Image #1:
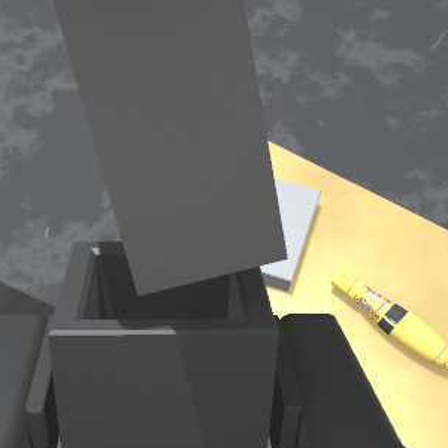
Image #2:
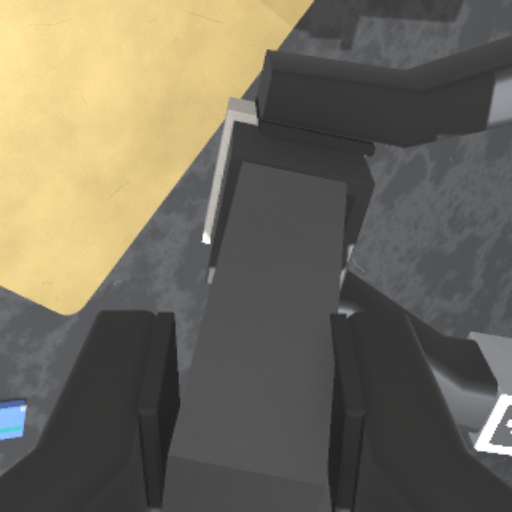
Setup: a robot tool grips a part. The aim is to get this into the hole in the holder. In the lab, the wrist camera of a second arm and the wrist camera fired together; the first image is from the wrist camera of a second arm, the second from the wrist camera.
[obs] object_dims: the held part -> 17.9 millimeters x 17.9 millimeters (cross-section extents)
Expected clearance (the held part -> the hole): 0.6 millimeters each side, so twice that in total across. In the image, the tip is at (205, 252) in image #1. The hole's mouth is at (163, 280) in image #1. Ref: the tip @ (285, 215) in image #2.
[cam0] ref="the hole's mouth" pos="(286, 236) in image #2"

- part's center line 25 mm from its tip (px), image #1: (157, 44)
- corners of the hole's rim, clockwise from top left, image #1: (95, 250), (231, 249), (245, 316), (81, 316)
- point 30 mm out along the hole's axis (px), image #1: (162, 21)
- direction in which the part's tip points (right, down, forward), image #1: [0.24, 0.86, 0.46]
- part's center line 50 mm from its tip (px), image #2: (247, 442)
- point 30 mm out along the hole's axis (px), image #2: (294, 321)
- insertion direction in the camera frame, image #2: [0.00, -0.56, 0.83]
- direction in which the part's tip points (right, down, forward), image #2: [0.13, -0.72, 0.69]
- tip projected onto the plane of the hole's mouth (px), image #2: (284, 208)
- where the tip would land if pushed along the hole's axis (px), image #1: (204, 274)
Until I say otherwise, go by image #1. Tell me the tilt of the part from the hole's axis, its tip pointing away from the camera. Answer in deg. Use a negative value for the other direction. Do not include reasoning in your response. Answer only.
-4
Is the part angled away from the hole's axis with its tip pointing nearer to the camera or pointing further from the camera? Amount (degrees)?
nearer, 4°
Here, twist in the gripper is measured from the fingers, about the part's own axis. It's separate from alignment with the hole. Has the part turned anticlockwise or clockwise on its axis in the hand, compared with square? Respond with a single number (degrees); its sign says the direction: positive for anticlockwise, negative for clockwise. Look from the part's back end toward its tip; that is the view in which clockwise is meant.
-8
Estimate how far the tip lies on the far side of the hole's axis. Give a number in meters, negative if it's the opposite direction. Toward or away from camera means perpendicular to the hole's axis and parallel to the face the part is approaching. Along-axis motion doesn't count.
0.0018
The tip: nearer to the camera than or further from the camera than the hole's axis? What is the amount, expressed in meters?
further, 0.0018 m
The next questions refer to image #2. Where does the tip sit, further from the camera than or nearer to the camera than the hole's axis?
nearer
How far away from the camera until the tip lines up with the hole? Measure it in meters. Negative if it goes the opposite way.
0.0056
